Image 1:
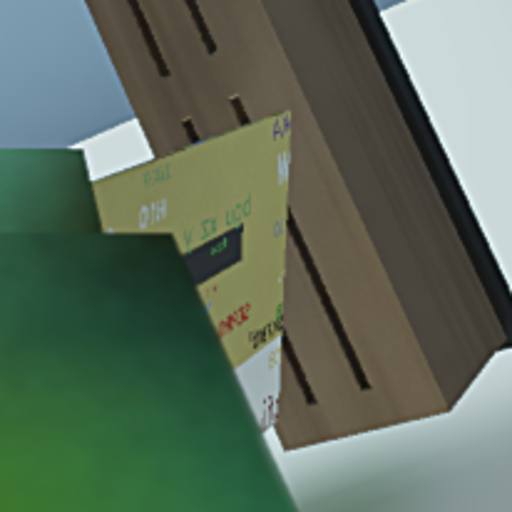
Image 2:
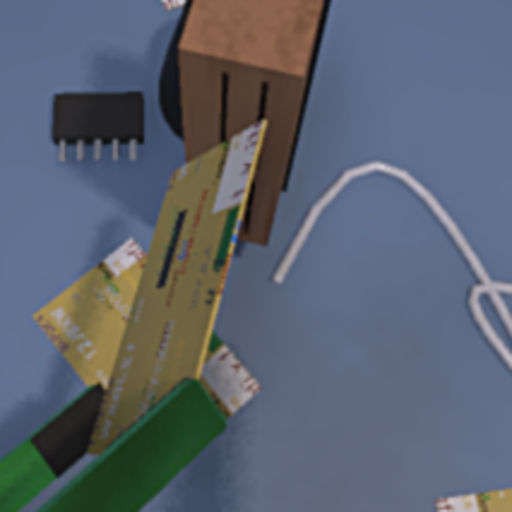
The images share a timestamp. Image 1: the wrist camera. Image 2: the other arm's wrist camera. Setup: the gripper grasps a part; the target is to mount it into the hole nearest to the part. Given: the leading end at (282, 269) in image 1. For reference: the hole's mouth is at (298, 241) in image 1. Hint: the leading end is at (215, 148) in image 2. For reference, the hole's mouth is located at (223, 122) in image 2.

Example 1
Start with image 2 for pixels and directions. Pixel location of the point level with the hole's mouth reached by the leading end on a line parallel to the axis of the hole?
(223, 118)
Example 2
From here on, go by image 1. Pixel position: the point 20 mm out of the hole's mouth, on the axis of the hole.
(250, 271)
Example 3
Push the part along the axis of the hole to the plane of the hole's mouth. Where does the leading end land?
(304, 254)
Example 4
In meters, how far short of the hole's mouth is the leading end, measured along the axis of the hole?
0.0097 m
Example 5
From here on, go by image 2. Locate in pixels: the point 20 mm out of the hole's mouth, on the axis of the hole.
(205, 184)
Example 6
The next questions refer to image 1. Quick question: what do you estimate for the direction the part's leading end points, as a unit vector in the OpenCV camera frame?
[0.57, -0.15, 0.81]
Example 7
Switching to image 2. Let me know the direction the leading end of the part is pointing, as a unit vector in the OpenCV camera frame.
[0.25, -0.90, 0.37]
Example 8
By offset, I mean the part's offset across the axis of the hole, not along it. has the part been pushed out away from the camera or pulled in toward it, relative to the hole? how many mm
pulled in toward the camera, 2.5 mm
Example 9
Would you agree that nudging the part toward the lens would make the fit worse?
Yes
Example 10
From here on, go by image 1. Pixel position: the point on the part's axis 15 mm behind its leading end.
(244, 293)
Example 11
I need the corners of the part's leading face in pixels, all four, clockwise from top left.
(286, 118), (291, 118), (278, 413), (273, 412)
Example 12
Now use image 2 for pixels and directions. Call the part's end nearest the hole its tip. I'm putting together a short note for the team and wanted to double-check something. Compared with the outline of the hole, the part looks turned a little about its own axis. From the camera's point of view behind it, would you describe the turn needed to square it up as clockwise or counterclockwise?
Counterclockwise
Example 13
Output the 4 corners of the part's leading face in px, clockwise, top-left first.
(174, 170), (261, 120), (264, 122), (177, 171)
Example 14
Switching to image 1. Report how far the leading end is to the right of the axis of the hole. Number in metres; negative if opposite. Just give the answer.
0.0011
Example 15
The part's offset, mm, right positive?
1.1 mm
